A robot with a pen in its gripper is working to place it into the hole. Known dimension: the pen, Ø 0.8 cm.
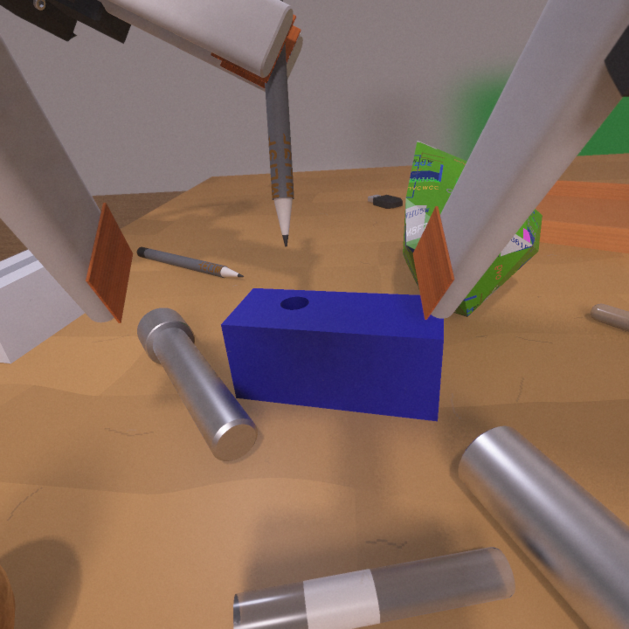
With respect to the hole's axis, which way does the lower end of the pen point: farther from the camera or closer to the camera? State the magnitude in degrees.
closer, 20°
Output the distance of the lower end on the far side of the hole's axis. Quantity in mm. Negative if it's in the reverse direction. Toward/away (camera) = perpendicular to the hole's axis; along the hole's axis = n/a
4
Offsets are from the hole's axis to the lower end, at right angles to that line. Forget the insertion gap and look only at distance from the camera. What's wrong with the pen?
Too far from the camera.
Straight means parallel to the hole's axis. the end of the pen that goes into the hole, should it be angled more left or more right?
right
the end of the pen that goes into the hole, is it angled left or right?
left
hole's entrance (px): (294, 303)
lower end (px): (286, 246)
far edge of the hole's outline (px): (293, 296)
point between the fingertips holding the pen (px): (284, 56)
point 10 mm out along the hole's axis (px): (292, 279)
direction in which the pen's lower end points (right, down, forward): [0.05, 0.99, 0.13]
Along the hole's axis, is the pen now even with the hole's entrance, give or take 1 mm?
no
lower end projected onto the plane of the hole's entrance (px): (292, 299)
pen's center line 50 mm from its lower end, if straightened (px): (268, 94)
